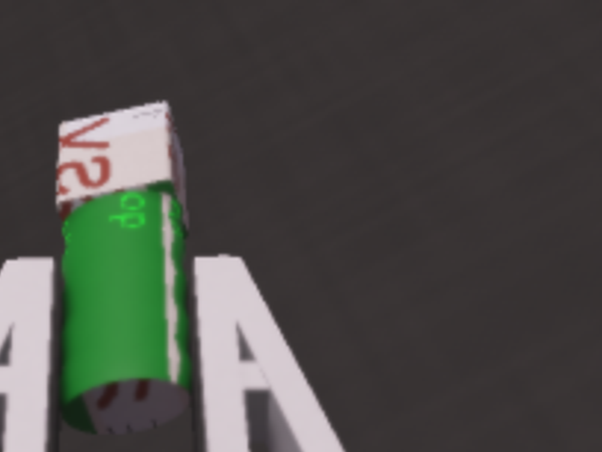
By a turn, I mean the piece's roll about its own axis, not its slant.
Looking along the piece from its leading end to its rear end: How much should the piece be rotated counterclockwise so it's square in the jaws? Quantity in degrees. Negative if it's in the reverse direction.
14

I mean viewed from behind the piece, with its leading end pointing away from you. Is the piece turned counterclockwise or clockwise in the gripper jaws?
counterclockwise

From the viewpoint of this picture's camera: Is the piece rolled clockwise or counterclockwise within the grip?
counterclockwise

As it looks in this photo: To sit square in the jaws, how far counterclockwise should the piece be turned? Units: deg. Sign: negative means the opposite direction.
-14
